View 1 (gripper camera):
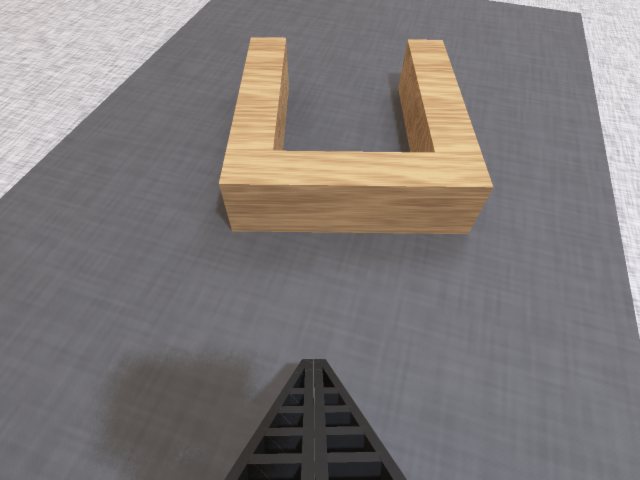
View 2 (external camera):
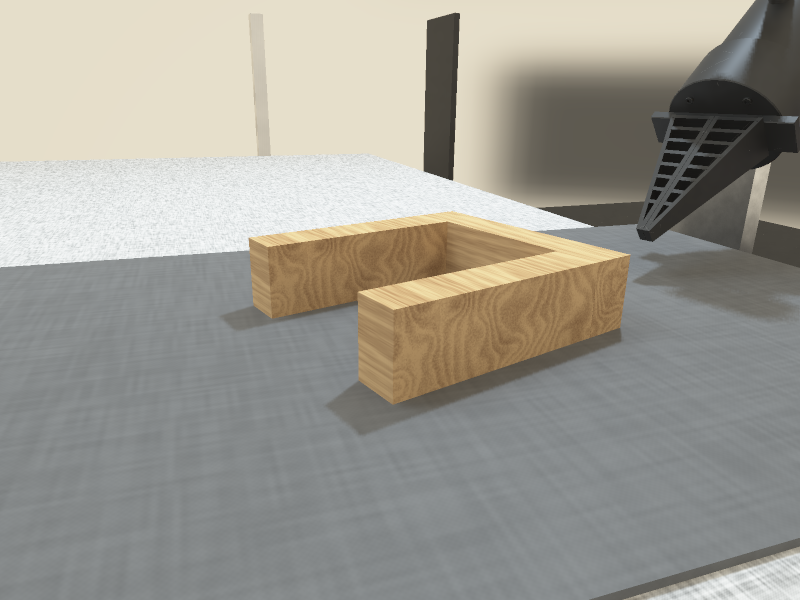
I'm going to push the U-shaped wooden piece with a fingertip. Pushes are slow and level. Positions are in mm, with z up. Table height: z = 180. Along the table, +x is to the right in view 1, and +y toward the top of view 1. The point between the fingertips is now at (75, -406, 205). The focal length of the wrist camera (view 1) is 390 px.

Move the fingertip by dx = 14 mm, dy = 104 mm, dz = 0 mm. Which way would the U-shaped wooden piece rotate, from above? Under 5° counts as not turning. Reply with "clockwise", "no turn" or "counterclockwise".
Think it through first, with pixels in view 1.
The push goes from (313, 370) to (344, 162).
In view 1, it goes mostly up.
The center of mass is at (349, 139). Projected to the push's height, it's at (350, 127).
The push's line passes through the center of mass.
Pushing up, through the center of mass, slides it with almost no turn.
Answer: no turn

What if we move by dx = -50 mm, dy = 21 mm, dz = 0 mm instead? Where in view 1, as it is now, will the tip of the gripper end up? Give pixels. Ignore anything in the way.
(181, 314)
